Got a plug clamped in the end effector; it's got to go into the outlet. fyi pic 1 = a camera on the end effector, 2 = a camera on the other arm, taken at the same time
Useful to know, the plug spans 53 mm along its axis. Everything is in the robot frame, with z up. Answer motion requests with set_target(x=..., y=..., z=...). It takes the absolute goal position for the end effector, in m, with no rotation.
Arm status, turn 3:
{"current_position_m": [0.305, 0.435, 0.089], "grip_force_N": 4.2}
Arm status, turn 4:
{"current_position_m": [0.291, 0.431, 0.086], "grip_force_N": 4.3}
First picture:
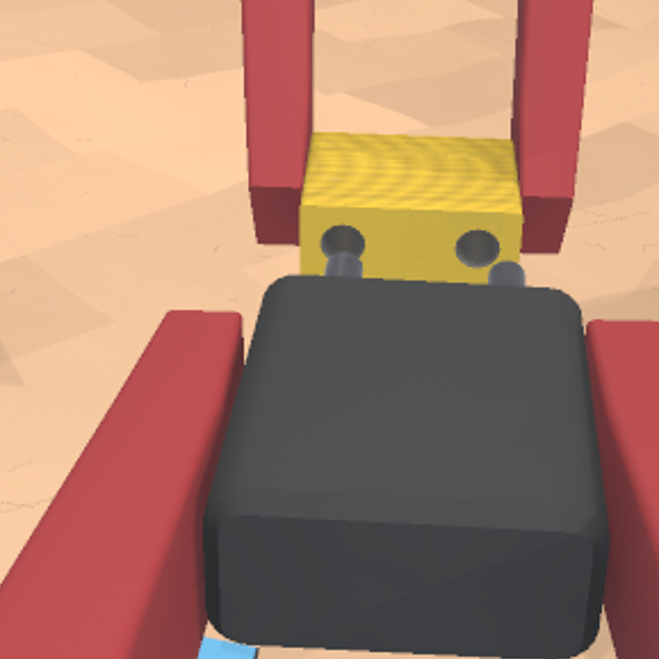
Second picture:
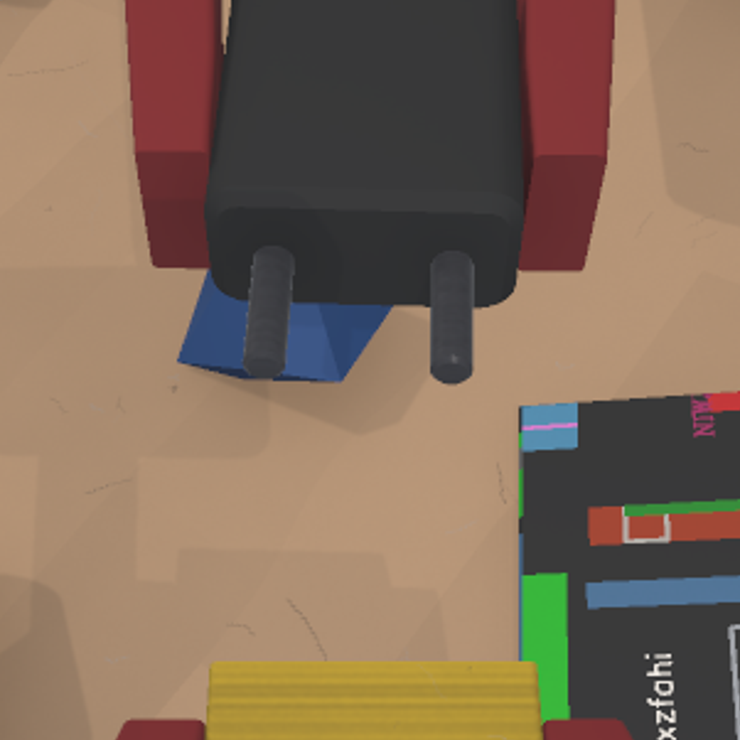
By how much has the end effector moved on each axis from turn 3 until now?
[-0.014, -0.004, -0.003]
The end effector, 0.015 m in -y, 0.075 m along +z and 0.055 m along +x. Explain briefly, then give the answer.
Now at [0.291, 0.431, 0.086]
Move by [0.055, -0.015, 0.075]
x: 0.291 + 0.055 = 0.346
y: 0.431 - 0.015 = 0.416
z: 0.086 + 0.075 = 0.161
=> set_target(x=0.346, y=0.416, z=0.161)
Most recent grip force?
4.3 N
